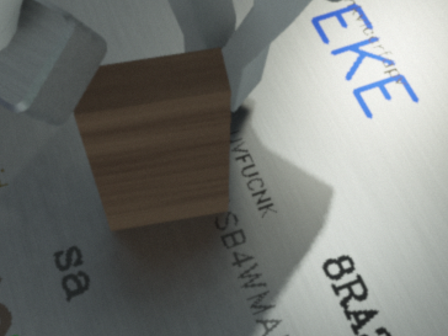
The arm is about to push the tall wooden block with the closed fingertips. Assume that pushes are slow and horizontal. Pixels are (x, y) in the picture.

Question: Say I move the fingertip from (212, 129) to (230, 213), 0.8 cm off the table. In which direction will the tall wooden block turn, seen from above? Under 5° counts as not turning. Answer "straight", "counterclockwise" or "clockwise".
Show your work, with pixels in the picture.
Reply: In the picture, it goes mostly down.
The center of mass is at (159, 149). Projected to the push's height, it's at (165, 192).
The push's line passes right of the center of mass.
Pushing down, right of the center of mass, turns it clockwise.
Answer: clockwise
